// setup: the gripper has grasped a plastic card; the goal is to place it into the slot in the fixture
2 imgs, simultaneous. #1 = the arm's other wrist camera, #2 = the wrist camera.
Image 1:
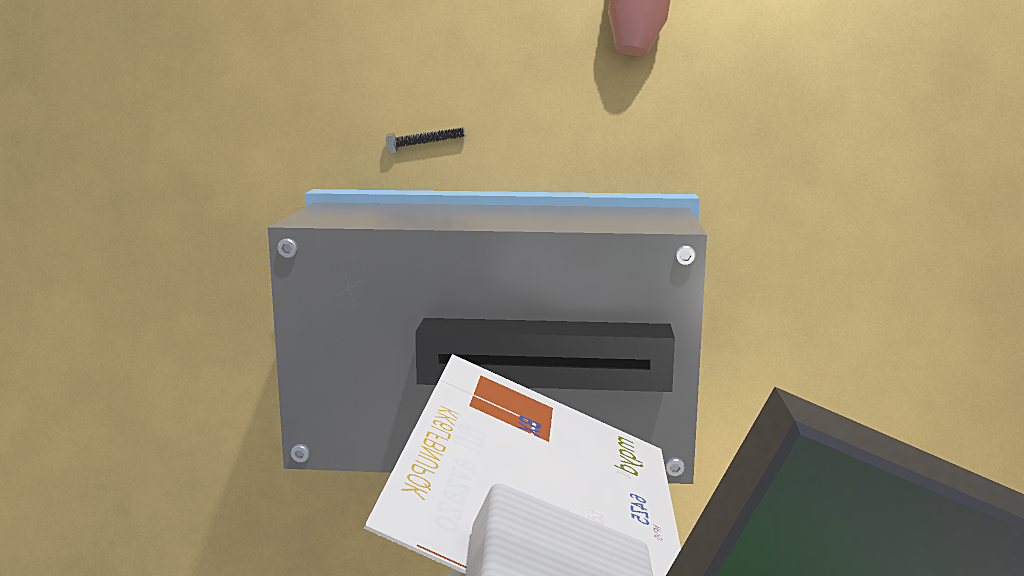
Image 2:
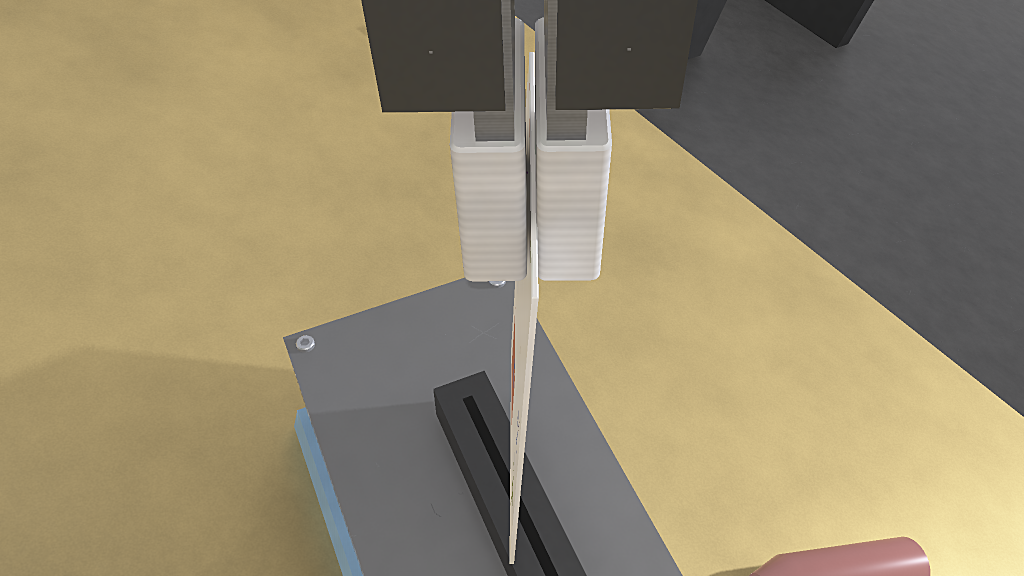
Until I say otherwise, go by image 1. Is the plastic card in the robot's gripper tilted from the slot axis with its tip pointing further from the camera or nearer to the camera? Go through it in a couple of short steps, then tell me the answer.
If it were straight, the plastic card would be seen about 22° from end-on
It's seen about 20° from end-on
Its tail end leans 22 - 20 = 2° nearer to the camera, so its tip points further from the camera
Answer: Further
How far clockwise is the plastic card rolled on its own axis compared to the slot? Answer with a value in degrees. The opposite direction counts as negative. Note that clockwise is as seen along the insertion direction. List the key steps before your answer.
Across its tip, its midline runs from (457,358) to (654,447)
Matched to the slot, that would run from (448,399) to (665,406)
So it's rolled about 24° clockwise
Answer: 24
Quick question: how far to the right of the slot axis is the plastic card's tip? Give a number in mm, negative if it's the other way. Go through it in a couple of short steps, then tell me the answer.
Tip at (556,403), slot at (543,361)
Gap along the axis ≈ 26.4 mm
Pushed straight in, it lands at (559,365)
Its miss has a component of 16.7 px to the right
Scale that way ≈ 3.8 px/mm
Offset = 16.7 / 3.8 = 4.4 mm
Answer: 4.4
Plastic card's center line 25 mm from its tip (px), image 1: (551,443)
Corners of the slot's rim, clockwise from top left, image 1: (438,353), (650,359), (650,369), (438,363)
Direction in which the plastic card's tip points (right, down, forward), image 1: [0.08, -0.21, 0.97]
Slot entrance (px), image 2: (508,484)
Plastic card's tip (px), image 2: (512,448)
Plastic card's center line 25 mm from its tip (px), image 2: (516,385)
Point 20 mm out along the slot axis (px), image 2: (508,444)
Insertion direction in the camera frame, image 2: [0.00, 0.63, 0.78]
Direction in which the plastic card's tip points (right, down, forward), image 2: [-0.04, 0.64, 0.77]
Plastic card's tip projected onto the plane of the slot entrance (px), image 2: (512,501)
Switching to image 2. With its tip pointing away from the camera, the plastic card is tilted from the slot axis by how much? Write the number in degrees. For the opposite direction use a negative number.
-1
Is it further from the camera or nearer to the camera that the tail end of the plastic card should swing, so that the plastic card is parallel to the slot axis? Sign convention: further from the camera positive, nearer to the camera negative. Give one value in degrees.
-1
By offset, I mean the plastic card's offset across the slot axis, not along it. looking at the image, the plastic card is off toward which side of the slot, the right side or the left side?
the right side
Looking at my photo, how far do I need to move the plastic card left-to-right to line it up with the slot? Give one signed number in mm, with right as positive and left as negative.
-0.8 mm
